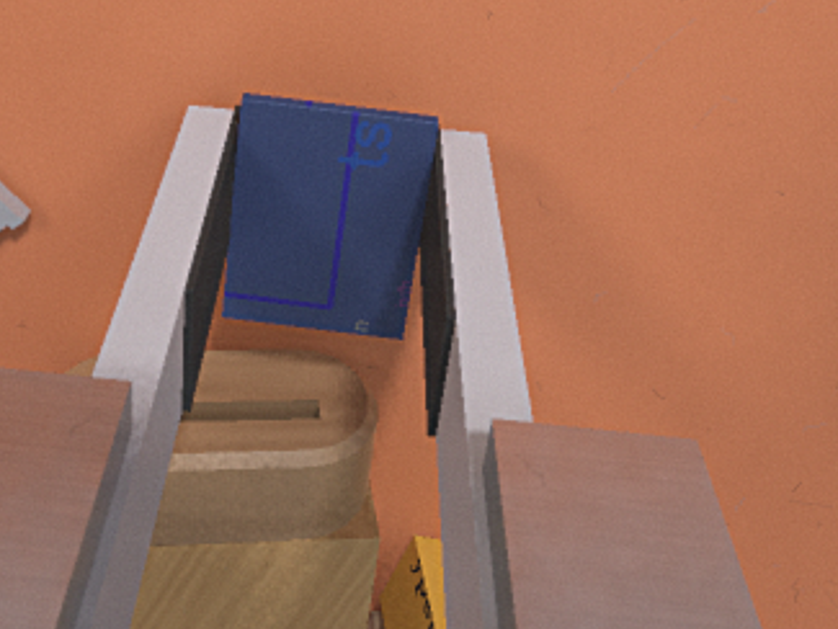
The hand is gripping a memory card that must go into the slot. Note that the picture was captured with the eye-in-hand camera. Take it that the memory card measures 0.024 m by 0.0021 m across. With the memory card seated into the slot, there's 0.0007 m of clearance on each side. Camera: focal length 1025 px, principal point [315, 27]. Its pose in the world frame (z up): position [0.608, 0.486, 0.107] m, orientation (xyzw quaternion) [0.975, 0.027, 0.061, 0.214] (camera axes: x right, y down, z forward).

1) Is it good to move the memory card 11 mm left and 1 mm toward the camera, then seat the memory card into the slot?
No. Tilt the memory card's rear end 3.6° toward the camera, pivoting on its leading end. Roll it 9.9° counterclockwise, as seen from its rear end. Then make that move, and guide it straight in.
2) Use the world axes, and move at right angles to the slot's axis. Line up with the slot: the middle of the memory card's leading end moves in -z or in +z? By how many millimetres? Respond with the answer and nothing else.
0 mm
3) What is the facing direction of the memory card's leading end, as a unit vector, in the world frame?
[-0.03, -1.00, 0.06]
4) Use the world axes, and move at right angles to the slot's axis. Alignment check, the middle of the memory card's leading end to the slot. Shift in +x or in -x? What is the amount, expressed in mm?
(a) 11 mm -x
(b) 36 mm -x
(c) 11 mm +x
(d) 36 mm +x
a
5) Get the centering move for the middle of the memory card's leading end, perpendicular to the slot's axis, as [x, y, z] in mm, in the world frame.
[-10.6, 0.0, -0.1]
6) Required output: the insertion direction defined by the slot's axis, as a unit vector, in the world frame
[0.00, -1.00, 0.00]
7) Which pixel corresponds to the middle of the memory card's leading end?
[312, 324]
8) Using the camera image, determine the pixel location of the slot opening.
[227, 411]
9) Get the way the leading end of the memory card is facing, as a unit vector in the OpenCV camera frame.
[-0.11, 0.93, 0.35]
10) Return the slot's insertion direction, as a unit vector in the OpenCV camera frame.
[-0.08, 0.91, 0.41]
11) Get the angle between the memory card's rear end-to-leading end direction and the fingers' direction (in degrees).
94.6°
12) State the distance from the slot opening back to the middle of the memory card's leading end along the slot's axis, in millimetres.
15 mm
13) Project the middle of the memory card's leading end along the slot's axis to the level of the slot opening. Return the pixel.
[304, 409]
